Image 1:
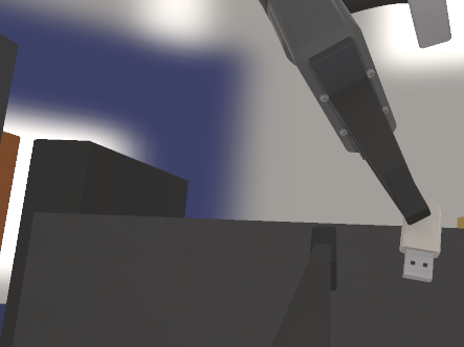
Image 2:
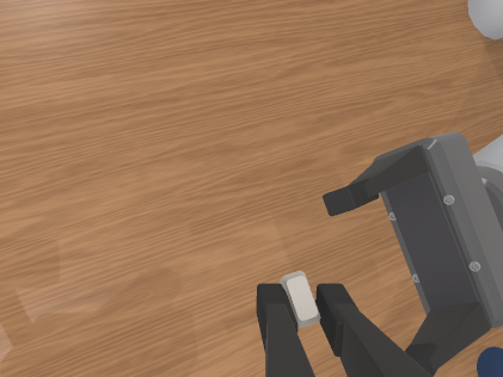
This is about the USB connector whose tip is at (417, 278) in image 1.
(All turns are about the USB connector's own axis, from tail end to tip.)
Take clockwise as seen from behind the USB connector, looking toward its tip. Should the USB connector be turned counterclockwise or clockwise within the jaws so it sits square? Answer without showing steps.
clockwise
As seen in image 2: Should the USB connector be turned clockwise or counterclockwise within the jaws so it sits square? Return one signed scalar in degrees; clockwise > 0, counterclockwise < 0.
17
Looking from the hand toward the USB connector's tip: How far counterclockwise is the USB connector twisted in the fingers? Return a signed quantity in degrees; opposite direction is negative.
17
